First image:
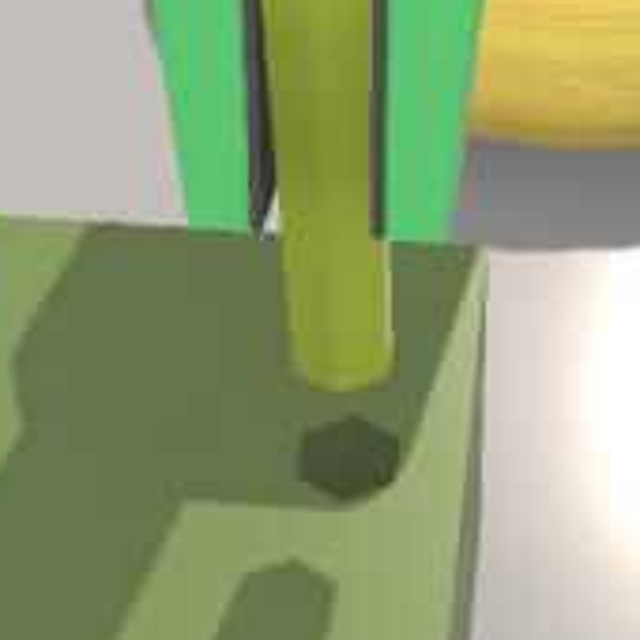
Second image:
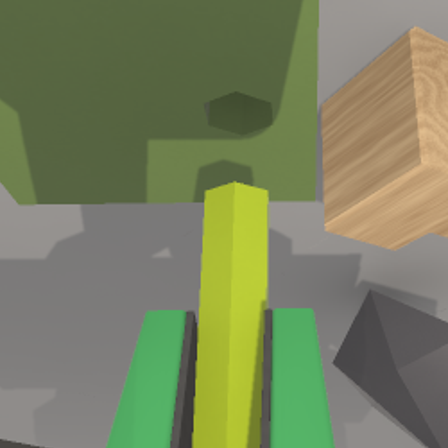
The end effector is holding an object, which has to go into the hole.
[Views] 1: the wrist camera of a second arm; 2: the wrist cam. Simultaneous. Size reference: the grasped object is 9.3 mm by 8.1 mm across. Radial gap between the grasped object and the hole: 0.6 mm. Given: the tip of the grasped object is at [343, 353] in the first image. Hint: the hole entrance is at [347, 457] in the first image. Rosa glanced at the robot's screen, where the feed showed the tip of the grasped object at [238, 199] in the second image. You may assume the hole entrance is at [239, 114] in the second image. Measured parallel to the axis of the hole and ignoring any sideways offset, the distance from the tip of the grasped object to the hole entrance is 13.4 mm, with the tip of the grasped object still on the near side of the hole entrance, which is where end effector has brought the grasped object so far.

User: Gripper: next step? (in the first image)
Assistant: It's lined up and straight, so push it straight in.
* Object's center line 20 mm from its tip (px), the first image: [332, 173]
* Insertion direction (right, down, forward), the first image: [-0.02, 0.57, 0.82]
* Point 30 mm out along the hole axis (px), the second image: [233, 318]
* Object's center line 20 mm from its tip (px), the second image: [233, 345]
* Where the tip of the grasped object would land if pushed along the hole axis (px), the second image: [240, 113]
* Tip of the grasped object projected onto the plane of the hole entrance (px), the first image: [349, 456]
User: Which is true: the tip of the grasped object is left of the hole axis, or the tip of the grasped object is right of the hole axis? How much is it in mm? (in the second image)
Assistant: 0.1 mm right
